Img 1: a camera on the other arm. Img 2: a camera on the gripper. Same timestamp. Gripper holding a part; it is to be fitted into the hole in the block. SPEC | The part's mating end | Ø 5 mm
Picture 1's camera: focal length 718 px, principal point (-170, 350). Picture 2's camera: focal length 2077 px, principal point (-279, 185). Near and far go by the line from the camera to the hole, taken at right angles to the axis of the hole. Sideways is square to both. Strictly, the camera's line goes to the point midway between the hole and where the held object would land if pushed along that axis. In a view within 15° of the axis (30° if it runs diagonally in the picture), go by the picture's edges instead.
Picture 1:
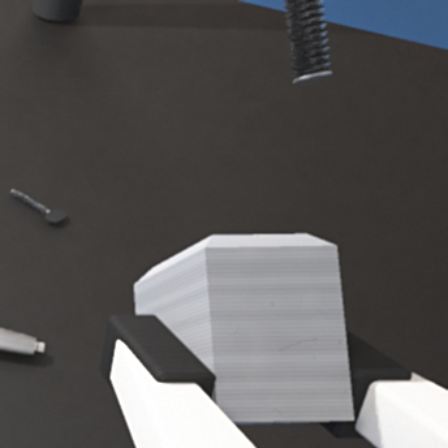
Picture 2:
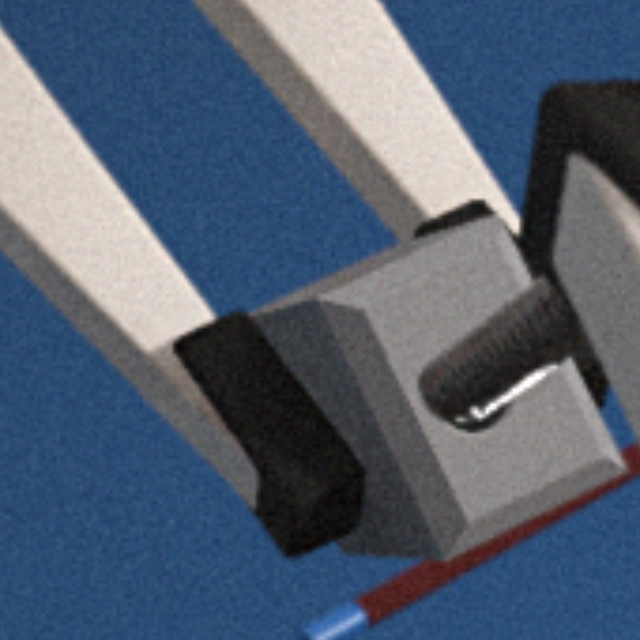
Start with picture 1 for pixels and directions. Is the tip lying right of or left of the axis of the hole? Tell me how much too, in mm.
Right, 12.2 mm
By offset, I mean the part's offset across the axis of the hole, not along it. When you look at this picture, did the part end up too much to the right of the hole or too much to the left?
right
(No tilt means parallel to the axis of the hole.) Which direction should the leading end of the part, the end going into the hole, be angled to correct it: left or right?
left
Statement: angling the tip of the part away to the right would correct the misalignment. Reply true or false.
false
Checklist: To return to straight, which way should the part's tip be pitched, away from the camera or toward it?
The tip should be pitched 15.5° toward the camera.
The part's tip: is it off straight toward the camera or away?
Away, by 15.5°.
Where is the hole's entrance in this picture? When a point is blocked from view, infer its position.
(230, 253)
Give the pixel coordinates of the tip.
(312, 79)
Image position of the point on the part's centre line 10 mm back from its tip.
(304, 10)
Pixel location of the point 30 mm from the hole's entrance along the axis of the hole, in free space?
(215, 63)
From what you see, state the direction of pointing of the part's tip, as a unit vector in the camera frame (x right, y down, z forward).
[0.18, 0.98, 0.09]
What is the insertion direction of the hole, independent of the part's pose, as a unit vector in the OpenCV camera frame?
[0.01, 0.99, -0.12]
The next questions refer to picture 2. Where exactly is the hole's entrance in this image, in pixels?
(472, 394)
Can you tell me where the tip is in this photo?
(450, 391)
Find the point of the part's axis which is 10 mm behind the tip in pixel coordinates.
(520, 342)
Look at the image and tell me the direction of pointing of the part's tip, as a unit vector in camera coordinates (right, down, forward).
[-0.13, 0.40, 0.91]
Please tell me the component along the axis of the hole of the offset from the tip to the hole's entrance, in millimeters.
24.9 mm
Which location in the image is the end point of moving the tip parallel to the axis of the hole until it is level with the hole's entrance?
(322, 408)
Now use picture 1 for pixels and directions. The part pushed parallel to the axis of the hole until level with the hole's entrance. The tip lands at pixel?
(328, 244)
